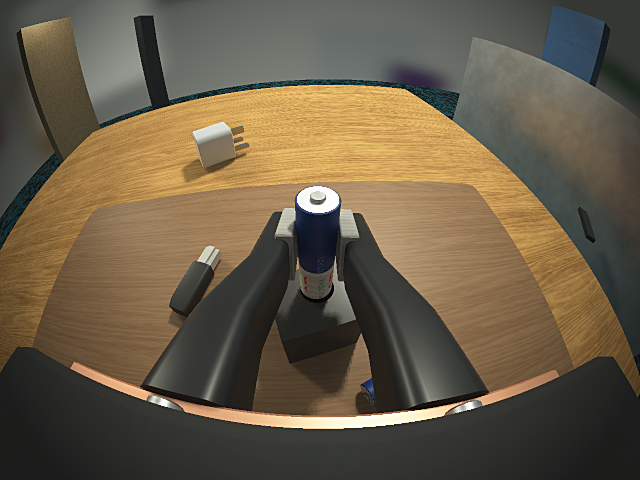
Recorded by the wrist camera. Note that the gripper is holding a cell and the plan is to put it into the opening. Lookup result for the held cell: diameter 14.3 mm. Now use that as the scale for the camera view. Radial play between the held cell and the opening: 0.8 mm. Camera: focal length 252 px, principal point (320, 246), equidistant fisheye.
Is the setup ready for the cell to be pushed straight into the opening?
Yes. It's lined up and straight, so guide it straight in.
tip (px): (315, 285)
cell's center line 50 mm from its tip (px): (318, 198)
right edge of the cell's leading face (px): (331, 285)
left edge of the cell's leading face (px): (300, 285)
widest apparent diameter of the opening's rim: 34 px
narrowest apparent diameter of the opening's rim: 29 px
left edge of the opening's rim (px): (299, 287)
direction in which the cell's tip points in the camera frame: [-0.03, 0.65, 0.76]
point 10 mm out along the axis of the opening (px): (317, 276)
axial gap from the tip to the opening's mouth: 2.4 mm
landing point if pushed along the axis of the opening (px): (315, 288)
